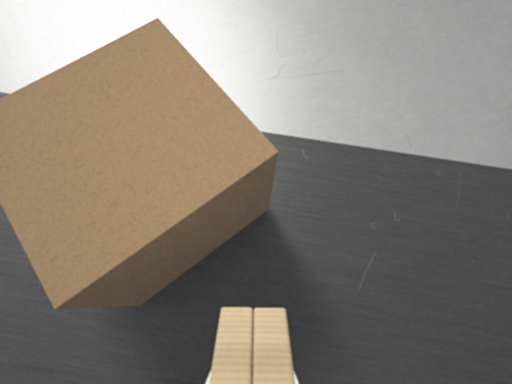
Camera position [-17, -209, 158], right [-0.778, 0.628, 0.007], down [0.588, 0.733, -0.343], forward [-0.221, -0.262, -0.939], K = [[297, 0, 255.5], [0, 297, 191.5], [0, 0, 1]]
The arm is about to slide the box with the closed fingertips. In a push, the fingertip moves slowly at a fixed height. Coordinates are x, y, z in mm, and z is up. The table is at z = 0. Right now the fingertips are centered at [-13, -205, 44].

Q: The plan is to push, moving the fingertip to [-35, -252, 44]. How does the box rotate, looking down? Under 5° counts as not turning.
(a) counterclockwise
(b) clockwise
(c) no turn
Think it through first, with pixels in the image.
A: The push goes from [253, 316] to [223, 183].
In the image, it goes mostly up.
The center of mass is at [148, 174]. Projected to the push's height, it's at [139, 164].
The push's line passes right of the center of mass.
Pushing up, right of the center of mass, turns it counterclockwise.
Answer: a

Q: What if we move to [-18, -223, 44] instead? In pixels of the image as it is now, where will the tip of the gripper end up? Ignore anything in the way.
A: [234, 266]

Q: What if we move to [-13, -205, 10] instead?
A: [253, 313]
